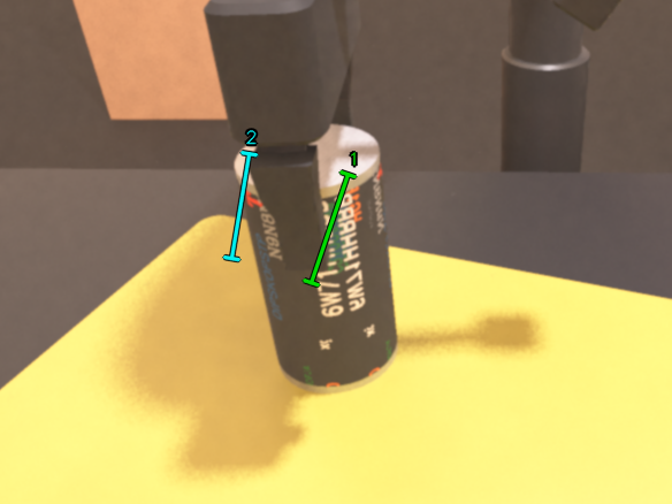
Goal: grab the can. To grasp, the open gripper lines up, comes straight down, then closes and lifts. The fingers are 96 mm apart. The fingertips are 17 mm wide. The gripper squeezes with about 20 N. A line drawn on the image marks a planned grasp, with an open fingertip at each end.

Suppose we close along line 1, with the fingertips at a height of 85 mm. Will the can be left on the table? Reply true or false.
false
